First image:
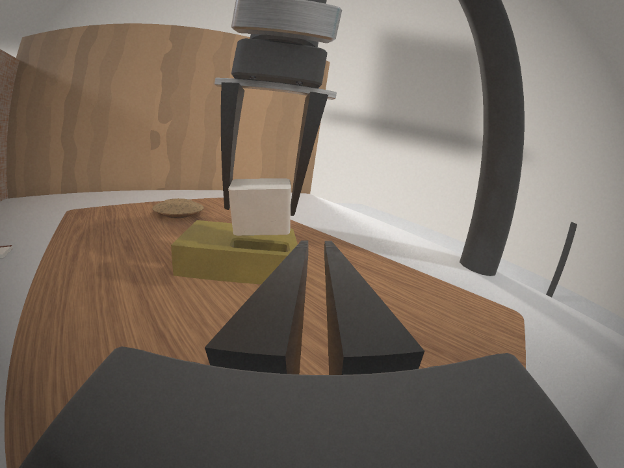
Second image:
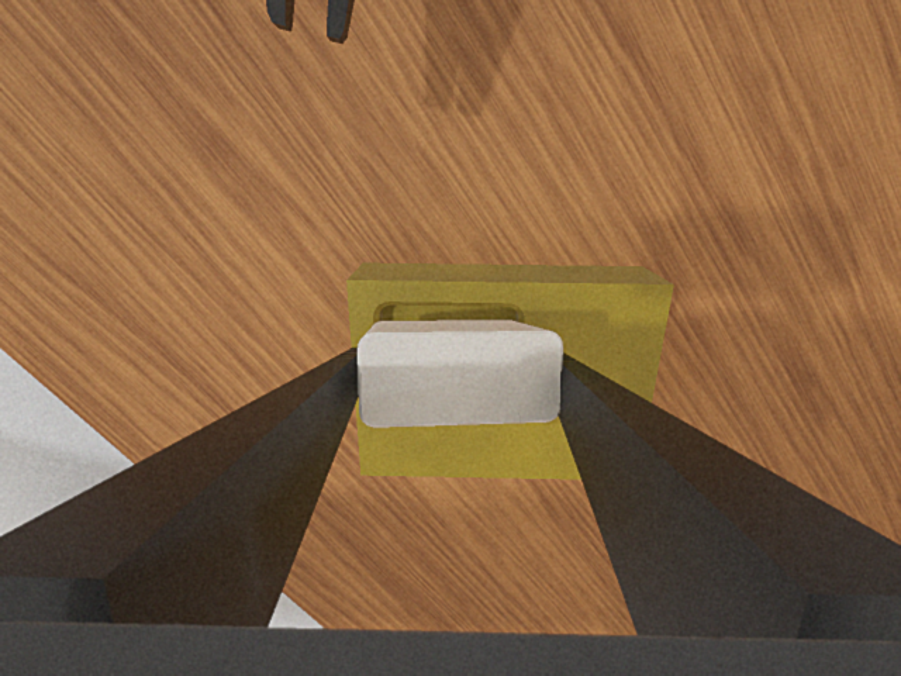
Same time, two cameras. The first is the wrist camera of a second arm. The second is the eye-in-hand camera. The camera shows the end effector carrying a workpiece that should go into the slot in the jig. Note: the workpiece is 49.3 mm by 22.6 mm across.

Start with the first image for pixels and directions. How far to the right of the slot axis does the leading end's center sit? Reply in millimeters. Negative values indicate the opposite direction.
0.4

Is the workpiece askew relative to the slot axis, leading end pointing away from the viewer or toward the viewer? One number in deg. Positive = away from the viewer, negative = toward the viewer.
15.2

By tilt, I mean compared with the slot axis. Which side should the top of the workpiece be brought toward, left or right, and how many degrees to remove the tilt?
Right, 6.8°

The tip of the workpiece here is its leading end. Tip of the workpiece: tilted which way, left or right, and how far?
6.8° to the right

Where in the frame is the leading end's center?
[261, 228]

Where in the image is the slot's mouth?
[260, 244]

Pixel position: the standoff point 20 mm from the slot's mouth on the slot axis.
[261, 223]

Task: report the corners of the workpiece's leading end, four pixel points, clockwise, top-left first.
[236, 223], [288, 222], [289, 234], [233, 235]

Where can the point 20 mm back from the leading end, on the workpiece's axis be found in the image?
[260, 208]

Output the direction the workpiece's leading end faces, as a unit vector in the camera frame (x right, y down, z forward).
[-0.07, 0.83, 0.55]

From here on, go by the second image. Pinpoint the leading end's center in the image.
[446, 354]

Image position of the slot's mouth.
[448, 338]

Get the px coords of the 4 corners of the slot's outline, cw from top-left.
[377, 306], [520, 308], [516, 369], [380, 367]

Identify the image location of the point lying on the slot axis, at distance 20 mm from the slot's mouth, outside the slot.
[447, 360]

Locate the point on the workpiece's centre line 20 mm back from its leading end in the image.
[452, 364]

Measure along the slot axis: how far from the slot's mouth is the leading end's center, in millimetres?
15.0 mm

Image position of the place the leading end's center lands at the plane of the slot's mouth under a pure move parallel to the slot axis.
[447, 338]

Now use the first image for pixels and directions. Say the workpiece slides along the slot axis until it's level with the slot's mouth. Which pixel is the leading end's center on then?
[260, 244]
